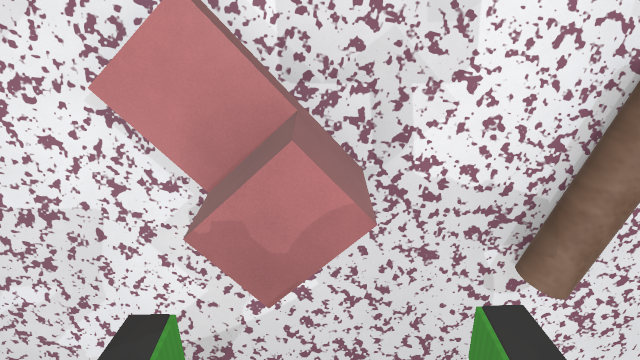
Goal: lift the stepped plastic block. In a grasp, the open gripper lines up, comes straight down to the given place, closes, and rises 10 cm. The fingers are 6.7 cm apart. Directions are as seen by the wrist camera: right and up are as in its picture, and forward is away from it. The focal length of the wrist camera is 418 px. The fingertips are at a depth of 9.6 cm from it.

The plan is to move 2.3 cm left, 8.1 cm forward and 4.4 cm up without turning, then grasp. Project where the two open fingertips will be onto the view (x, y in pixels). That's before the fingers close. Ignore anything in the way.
(191, 164) and (348, 160)

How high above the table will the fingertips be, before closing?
2.3 cm

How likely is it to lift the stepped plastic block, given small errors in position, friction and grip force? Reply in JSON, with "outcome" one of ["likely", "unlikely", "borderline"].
{"outcome": "unlikely"}
